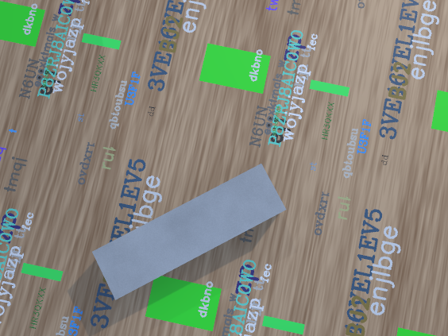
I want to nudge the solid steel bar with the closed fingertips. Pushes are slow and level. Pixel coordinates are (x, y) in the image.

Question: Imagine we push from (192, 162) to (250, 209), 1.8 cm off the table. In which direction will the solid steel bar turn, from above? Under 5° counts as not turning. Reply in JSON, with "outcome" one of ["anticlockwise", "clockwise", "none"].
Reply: {"outcome": "clockwise"}

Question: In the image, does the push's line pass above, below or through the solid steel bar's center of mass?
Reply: Above it

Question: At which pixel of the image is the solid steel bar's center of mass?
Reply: (191, 230)

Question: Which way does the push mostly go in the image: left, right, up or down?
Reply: right
